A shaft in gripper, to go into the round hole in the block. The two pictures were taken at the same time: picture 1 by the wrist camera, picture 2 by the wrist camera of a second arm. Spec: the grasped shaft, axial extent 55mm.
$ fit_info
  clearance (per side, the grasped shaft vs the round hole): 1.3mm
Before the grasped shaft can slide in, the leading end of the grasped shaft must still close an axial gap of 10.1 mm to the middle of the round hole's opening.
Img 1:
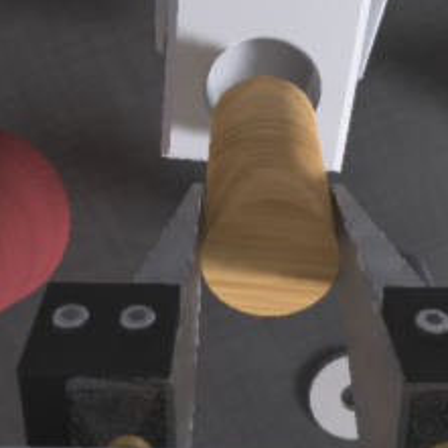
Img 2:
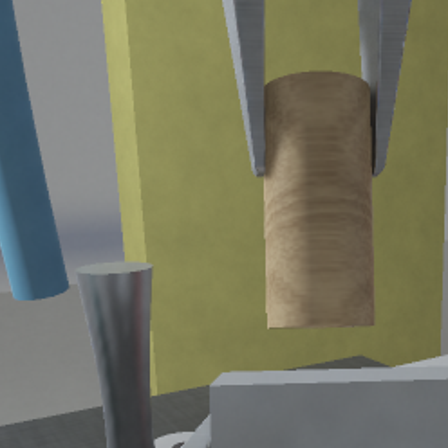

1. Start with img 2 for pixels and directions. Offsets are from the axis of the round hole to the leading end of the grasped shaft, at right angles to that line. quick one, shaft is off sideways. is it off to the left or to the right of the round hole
to the left

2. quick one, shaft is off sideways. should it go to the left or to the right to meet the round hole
to the right

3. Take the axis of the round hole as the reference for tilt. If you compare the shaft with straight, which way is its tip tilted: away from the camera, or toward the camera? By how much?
Away from the camera, 2.6 degrees

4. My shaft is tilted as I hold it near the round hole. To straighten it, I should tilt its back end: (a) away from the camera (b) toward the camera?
a

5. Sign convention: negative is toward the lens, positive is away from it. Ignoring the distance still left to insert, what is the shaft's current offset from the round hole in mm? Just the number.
3.7

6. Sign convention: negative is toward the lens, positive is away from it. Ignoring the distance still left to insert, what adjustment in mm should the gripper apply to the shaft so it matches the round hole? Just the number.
-3.7
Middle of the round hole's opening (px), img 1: [261, 90]
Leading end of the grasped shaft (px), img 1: [263, 123]
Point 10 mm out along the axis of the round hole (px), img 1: [262, 109]
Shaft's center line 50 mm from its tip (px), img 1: [269, 244]
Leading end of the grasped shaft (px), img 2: [321, 326]
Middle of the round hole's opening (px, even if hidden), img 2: [325, 370]
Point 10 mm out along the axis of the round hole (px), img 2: [324, 326]
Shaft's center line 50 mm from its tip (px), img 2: [316, 112]
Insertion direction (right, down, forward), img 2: [0.03, 1.00, -0.04]
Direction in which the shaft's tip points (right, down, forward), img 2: [0.02, 1.00, 0.01]
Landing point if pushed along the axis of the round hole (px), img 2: [322, 370]
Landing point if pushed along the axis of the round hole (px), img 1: [262, 104]
